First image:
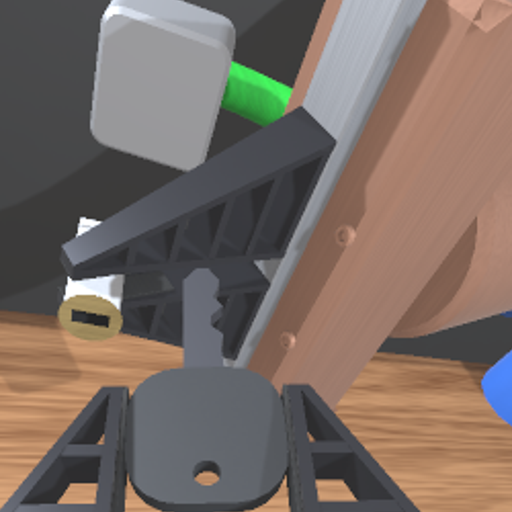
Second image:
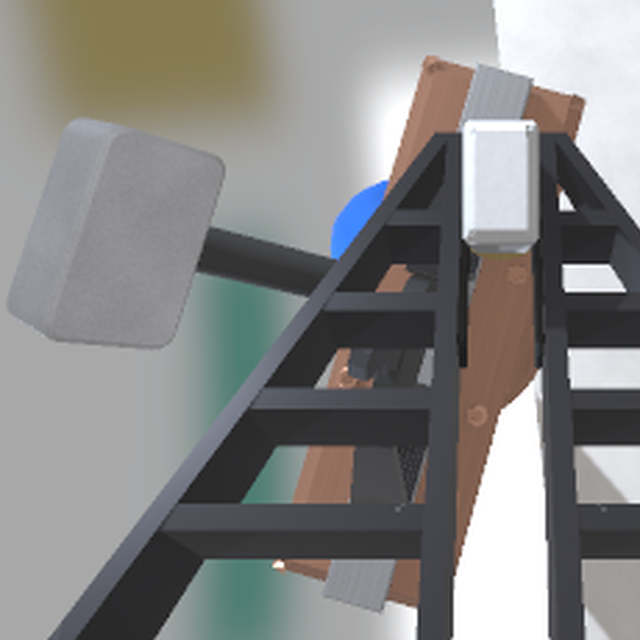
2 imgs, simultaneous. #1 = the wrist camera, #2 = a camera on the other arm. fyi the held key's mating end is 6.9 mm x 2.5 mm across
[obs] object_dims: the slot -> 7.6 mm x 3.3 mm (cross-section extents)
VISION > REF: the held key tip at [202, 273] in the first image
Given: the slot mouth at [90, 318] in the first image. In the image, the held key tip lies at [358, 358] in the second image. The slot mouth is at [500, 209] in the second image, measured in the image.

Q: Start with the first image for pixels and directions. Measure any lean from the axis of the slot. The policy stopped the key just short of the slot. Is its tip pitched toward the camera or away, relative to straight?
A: Its tip is pitched toward the camera.
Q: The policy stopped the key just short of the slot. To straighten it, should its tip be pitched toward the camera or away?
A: Its tip should be pitched away from the camera.
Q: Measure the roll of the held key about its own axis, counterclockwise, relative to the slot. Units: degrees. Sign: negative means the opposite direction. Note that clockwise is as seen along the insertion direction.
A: 16
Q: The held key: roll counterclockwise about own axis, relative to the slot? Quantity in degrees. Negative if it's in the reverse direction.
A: 16
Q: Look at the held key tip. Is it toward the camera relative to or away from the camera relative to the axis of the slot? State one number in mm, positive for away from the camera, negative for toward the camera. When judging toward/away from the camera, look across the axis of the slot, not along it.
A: -15.6
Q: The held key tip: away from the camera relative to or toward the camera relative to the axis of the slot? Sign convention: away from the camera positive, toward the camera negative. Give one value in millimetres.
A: -15.6
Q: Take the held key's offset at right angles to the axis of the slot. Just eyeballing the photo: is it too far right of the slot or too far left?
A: It's too far right.
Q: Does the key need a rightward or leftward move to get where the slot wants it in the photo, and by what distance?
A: Leftward, 20.6 mm
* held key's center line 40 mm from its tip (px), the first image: [206, 464]
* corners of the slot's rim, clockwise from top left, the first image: [72, 309], [110, 316], [108, 327], [70, 320]
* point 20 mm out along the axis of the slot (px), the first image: [78, 394]
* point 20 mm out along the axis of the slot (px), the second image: [500, 221]
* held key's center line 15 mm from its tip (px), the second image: [383, 350]
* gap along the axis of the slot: 1.6 mm
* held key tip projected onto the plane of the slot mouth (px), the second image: [356, 359]
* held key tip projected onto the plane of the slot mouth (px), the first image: [202, 268]
